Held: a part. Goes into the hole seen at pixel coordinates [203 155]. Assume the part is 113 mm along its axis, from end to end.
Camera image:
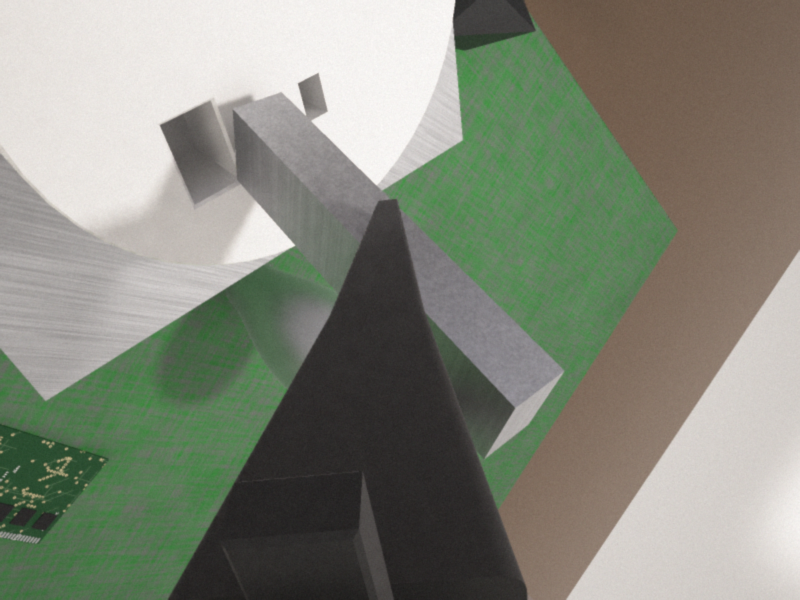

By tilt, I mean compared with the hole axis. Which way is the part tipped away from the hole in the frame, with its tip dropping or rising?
rising
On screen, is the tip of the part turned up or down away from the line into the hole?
up
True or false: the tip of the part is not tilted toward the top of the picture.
False
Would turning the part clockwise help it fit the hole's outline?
No.
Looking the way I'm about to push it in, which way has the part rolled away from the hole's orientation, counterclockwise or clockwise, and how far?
Clockwise, 7°.
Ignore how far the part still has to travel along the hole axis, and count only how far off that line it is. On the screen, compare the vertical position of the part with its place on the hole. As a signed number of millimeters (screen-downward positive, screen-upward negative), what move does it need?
+13.3 mm
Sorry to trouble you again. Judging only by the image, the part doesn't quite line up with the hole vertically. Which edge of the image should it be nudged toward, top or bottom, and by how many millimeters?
Bottom, 13.3 mm
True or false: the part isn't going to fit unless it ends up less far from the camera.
True
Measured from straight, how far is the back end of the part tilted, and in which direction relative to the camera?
13°, away from the camera
